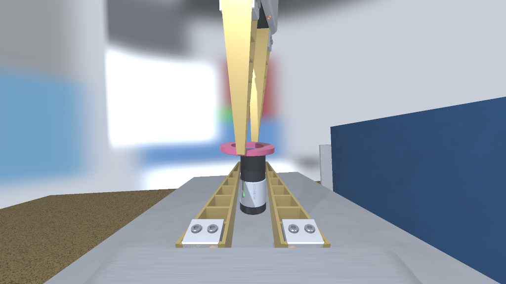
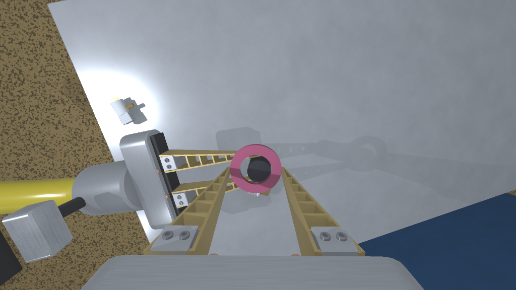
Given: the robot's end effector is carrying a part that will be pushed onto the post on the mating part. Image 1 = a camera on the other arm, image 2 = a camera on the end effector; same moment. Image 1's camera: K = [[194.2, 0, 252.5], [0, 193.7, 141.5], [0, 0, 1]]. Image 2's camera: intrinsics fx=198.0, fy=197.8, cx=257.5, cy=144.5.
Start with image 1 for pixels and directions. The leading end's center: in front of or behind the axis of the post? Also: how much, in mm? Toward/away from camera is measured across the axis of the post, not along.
2.1 mm in front
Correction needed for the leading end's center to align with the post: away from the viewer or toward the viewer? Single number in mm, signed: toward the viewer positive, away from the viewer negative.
-2.1
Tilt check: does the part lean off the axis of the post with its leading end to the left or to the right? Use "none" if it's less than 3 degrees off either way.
none
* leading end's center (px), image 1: (247, 150)
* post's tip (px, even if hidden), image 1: (252, 151)
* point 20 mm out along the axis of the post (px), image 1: (252, 131)
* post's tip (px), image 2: (259, 171)
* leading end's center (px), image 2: (255, 168)
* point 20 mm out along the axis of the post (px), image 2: (257, 179)
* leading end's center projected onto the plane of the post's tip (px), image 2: (255, 167)
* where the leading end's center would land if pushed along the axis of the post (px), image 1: (247, 152)
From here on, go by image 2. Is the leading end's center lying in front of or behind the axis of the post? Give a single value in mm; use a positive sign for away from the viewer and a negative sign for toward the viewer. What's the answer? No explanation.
-4.3
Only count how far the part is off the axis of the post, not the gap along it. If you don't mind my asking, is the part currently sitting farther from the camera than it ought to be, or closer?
closer
